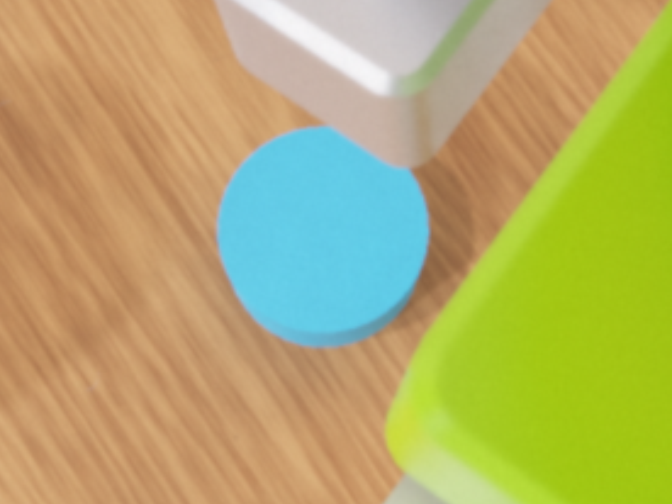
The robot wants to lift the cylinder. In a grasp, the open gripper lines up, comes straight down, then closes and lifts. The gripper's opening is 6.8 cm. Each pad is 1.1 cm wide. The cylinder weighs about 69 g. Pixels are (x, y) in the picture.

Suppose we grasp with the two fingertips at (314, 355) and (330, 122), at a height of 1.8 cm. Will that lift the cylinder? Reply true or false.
true
